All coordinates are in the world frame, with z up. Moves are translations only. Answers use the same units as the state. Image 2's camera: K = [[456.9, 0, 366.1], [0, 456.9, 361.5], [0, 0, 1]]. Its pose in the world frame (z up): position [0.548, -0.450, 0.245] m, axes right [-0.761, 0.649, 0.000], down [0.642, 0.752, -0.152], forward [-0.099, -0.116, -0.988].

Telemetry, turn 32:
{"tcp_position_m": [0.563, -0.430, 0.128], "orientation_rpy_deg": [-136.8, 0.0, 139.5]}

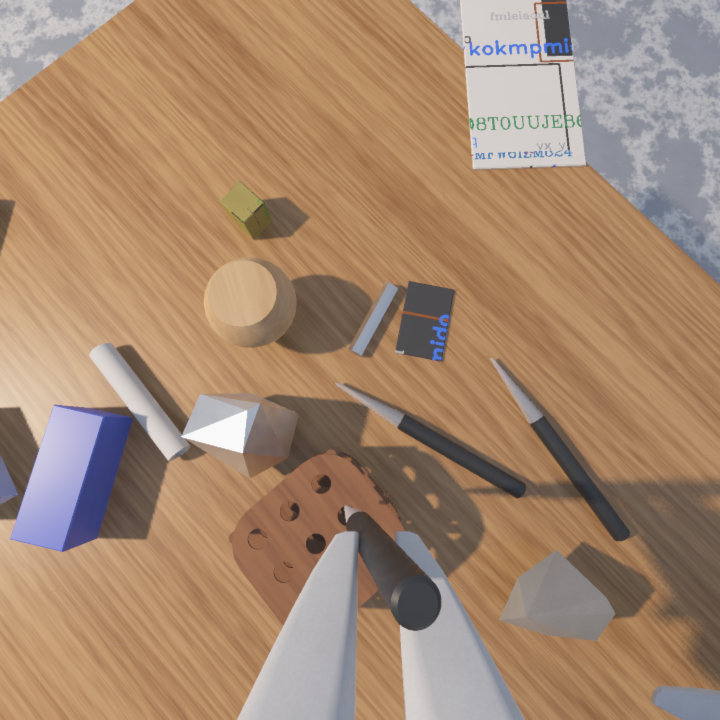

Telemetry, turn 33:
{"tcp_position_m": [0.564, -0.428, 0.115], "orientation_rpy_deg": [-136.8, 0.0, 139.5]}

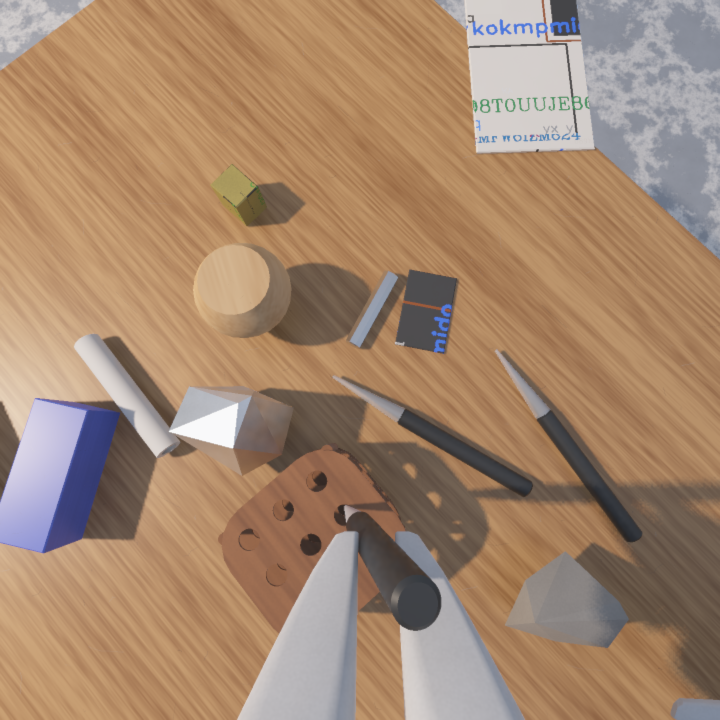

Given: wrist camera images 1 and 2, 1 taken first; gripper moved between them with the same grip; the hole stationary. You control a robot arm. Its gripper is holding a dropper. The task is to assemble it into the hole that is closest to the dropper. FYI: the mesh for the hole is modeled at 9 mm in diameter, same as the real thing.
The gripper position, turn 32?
[0.563, -0.430, 0.128]
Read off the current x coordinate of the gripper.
0.564
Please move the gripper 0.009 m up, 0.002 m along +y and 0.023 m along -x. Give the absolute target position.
[0.541, -0.426, 0.124]
